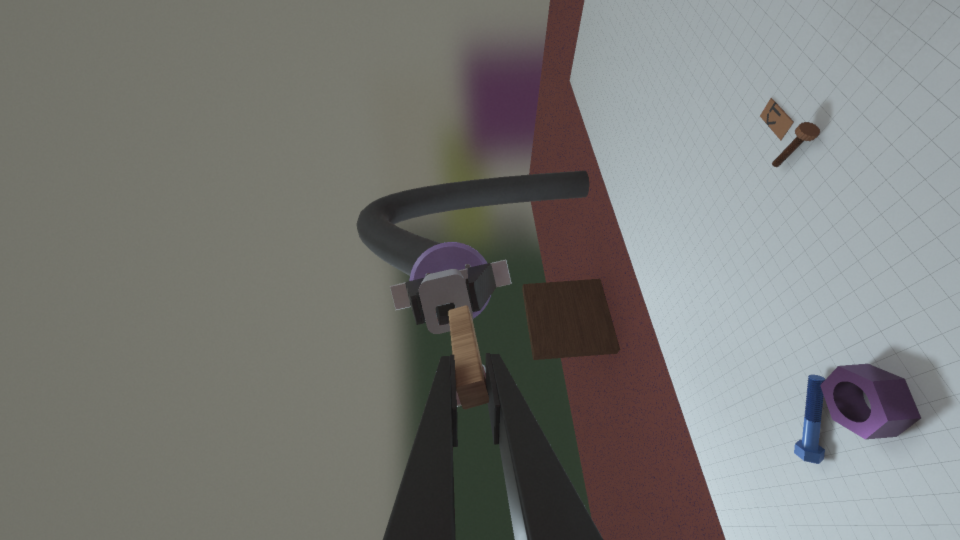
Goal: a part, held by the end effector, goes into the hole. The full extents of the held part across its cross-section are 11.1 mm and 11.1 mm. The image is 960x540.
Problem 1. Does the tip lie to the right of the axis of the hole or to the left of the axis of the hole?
Right

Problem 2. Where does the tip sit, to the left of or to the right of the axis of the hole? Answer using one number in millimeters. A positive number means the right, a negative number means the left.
7

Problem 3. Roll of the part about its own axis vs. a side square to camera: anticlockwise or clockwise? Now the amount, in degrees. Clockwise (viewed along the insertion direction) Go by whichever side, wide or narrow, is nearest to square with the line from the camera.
Anticlockwise, 7 deg

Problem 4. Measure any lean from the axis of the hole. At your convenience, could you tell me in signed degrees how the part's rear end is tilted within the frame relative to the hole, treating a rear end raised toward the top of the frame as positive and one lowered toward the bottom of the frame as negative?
-17°

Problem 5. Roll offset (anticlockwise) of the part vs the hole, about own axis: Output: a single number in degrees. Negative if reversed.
3

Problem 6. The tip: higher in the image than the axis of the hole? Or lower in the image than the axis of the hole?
Higher

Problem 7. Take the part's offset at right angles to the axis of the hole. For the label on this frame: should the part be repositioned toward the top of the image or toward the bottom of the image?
Bottom

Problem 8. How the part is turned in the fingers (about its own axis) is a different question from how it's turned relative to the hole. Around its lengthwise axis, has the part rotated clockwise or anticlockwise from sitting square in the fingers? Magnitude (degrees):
Anticlockwise, 15 deg

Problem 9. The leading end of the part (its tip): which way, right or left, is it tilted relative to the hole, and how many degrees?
Left, 2°

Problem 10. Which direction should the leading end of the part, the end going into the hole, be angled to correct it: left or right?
right
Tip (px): (460, 316)
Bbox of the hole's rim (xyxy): [434, 302, 458, 325]
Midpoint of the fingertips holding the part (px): (470, 370)
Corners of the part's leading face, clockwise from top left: (447, 310), (467, 304), (473, 322), (453, 328)
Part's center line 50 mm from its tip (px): (469, 371)
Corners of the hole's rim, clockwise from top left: (434, 306), (454, 302), (458, 321), (439, 325)
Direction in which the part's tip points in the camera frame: [-0.12, -0.36, 0.93]

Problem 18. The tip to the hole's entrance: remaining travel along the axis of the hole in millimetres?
Unclear when looking along the axis: probably 7 to 31 mm. A look from the side would help.
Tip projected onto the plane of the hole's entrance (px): (459, 311)
